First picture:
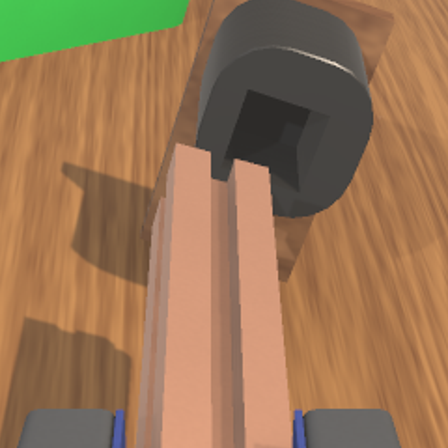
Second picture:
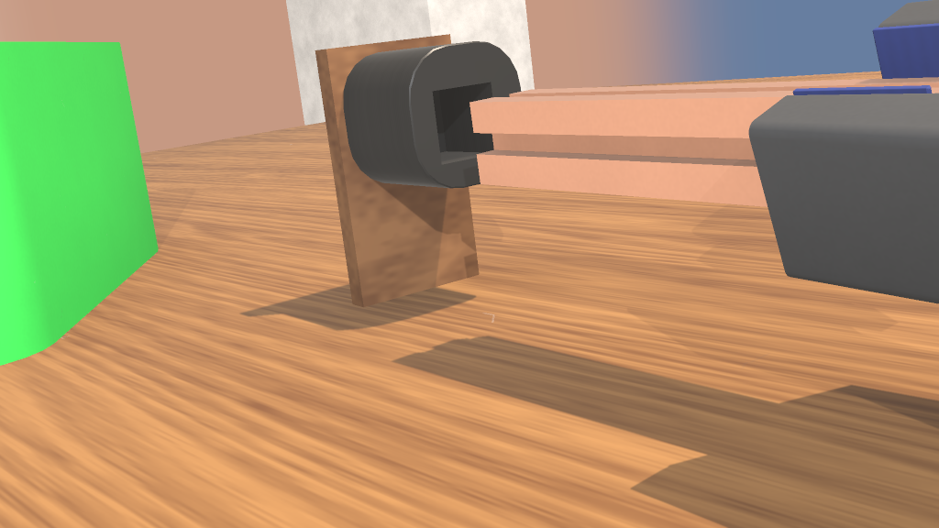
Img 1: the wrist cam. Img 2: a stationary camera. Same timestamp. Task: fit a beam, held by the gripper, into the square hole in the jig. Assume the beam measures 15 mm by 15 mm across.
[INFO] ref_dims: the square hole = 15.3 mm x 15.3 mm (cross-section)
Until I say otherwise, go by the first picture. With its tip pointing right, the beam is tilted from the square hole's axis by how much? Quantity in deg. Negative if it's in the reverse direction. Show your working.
Tip at [209, 197]
50 mm back along its center line: [209, 382]
If it were straight, that would be at [198, 374]
The difference has a component of 10.6 px right
At about 7.9 px/mm, that's 10.6 / 7.9 = 1.3 mm
Its rear end leans asin(1.3 / 50) = 1° that way, so its tip points left
Answer: -1
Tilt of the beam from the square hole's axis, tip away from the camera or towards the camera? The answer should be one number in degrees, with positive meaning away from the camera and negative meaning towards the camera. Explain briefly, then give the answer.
If it were straight, the beam would be seen about 26° from end-on
It's seen about 27° from end-on
Its rear end leans 27 - 26 = 1° away from the camera, so its tip points towards the camera
Answer: -1
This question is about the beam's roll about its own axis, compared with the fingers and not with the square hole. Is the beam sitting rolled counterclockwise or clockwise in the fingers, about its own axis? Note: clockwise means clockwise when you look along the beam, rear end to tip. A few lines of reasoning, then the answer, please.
Across its tip, its midline runs from [163, 185] to [254, 209]
Square in the fingers, that would run from [162, 197] to [256, 197]
So it's rolled about 16° clockwise
Answer: clockwise
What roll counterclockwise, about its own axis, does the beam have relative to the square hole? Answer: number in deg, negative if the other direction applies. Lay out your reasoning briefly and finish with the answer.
Across its tip, its midline runs from [163, 185] to [254, 209]
Matched to the square hole, that would run from [164, 184] to [253, 210]
So it's rolled about 2° counterclockwise
Answer: +2
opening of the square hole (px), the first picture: [274, 142]
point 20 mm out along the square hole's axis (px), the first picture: [276, 192]
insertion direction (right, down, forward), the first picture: [0.03, -0.64, 0.77]
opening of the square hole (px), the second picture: [466, 122]
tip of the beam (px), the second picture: [506, 136]
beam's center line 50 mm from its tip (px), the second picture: [723, 140]
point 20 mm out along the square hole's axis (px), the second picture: [526, 122]
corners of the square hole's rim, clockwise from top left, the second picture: [432, 91], [490, 82], [499, 152], [441, 164]
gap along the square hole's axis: 27.6 mm
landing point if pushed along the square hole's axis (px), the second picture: [423, 135]
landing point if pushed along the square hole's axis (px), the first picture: [213, 128]
